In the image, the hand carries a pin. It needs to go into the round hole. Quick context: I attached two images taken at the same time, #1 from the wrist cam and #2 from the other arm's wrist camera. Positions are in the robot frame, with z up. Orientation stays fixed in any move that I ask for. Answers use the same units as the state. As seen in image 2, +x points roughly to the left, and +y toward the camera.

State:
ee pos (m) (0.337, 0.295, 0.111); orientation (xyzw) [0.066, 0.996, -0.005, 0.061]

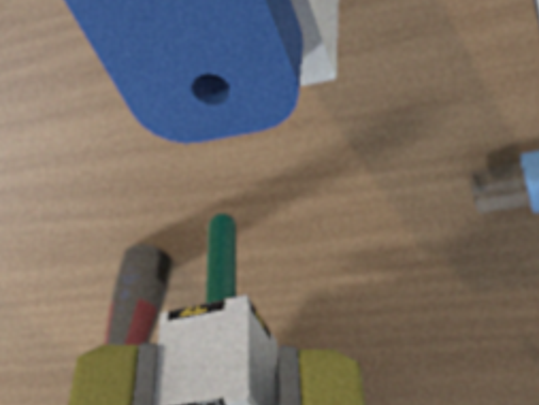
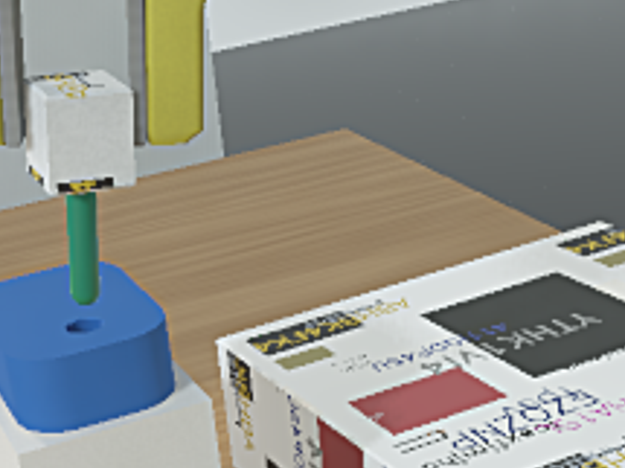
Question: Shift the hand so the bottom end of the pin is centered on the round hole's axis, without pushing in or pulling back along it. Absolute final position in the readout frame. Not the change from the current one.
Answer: (0.338, 0.278, 0.111)
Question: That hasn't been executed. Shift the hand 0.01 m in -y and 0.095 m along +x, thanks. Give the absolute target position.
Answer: (0.432, 0.285, 0.111)
